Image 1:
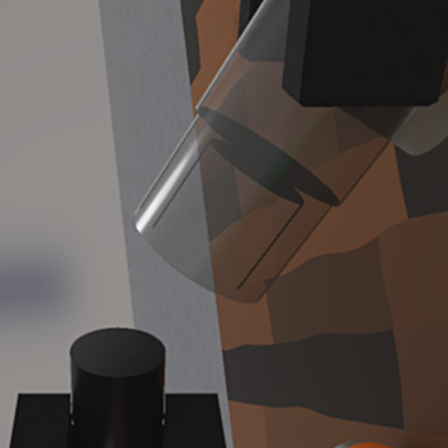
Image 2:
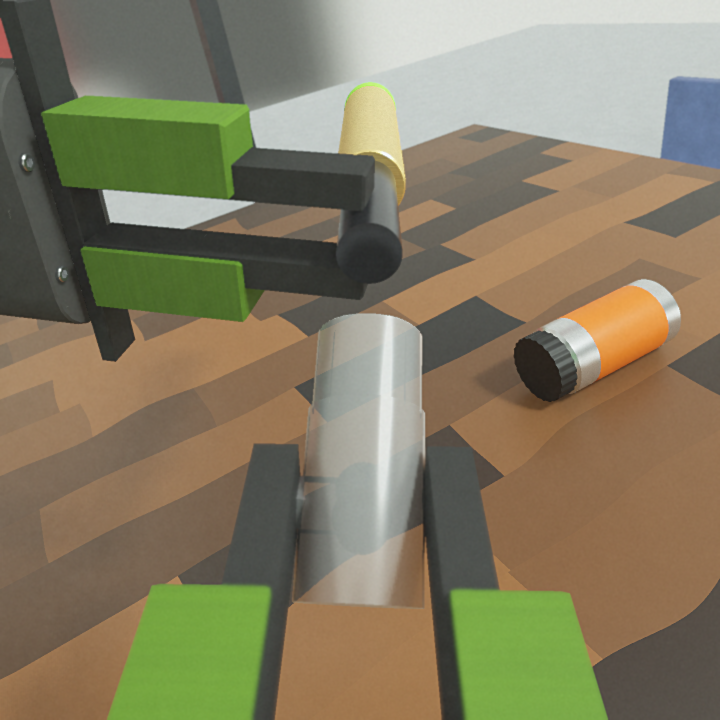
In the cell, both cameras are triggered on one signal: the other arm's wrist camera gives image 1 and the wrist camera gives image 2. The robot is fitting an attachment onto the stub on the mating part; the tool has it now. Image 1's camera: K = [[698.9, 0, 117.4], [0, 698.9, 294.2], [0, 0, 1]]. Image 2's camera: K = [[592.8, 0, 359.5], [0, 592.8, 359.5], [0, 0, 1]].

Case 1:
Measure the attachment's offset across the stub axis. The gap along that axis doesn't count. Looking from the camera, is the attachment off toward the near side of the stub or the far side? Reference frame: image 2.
Far side

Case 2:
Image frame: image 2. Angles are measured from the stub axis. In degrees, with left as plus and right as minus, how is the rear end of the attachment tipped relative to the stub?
+2°

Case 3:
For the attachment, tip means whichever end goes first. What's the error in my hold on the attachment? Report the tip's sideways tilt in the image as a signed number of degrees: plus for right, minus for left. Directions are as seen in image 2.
2°

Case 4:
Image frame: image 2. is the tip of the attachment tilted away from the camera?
no

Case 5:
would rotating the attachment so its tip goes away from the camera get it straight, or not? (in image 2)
yes

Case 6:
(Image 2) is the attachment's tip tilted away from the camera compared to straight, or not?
no
